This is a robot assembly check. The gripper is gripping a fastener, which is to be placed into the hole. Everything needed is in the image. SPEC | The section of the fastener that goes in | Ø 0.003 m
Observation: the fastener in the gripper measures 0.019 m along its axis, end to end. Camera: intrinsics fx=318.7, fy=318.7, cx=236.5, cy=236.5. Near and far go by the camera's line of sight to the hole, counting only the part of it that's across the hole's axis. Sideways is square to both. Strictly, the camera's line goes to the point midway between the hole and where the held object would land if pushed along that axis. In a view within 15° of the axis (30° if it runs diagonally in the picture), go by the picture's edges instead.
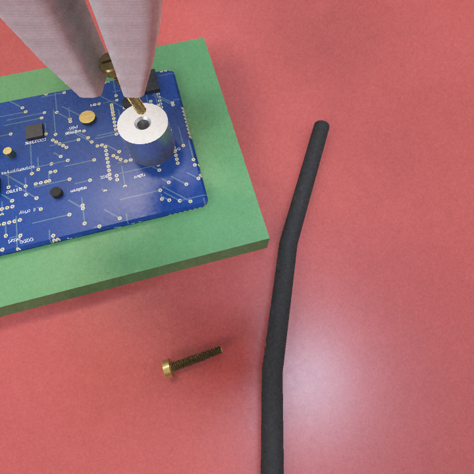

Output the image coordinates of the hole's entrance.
(142, 123)
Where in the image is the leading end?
(141, 110)
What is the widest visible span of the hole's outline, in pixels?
13
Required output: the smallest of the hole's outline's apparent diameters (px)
10
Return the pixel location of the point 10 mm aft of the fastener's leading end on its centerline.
(125, 86)
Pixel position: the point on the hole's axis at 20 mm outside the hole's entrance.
(121, 71)
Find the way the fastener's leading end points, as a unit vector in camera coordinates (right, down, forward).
[0.12, 0.25, 0.96]
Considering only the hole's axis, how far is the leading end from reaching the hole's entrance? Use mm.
10 mm
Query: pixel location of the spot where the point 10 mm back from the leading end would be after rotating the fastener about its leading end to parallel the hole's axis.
(130, 82)
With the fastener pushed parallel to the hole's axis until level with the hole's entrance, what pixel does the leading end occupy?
(150, 134)
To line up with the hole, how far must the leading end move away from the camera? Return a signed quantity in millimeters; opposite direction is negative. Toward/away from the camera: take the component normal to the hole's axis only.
5
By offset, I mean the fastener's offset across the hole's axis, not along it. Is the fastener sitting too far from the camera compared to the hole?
No
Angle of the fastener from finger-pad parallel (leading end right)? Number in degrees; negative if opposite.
6.9
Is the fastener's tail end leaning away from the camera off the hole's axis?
No
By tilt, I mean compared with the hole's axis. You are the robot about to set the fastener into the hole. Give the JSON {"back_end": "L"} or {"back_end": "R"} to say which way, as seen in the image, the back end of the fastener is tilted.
{"back_end": "L"}
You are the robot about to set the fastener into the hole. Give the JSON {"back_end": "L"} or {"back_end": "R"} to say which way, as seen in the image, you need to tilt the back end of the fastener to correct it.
{"back_end": "R"}
